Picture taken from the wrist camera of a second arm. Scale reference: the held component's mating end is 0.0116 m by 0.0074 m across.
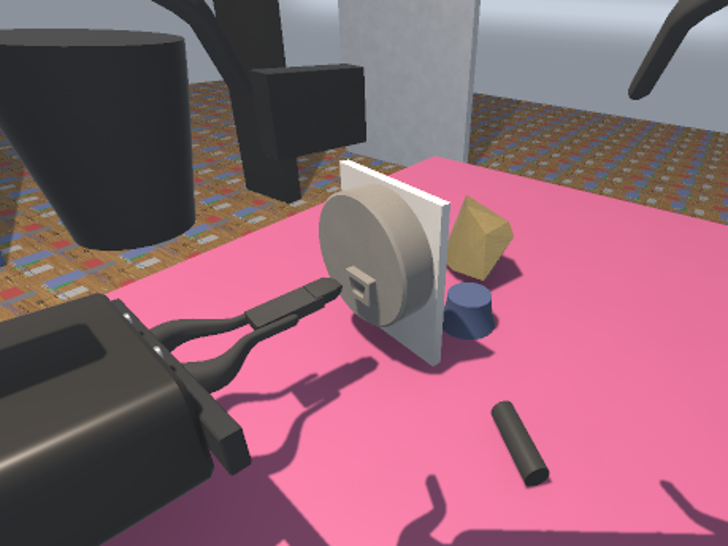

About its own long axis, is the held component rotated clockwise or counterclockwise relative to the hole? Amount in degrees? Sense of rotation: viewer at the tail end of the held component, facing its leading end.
Unclear from this view: probably between 8 degrees clockwise and 21 degrees counterclockwise. I'd look again from closer, or from another side.
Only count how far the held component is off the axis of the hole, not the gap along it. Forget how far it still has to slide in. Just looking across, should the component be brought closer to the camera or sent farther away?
farther away
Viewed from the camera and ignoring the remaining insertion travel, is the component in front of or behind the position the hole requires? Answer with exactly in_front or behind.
in_front
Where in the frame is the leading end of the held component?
(338, 285)
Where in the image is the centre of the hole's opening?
(357, 288)
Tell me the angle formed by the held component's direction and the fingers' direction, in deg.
6
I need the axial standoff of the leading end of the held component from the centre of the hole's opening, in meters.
0.010
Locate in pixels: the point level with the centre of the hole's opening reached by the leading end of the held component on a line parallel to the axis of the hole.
(356, 277)
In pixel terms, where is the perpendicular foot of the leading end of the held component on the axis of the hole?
(339, 296)
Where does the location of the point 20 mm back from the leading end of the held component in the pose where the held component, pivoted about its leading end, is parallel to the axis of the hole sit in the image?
(297, 302)
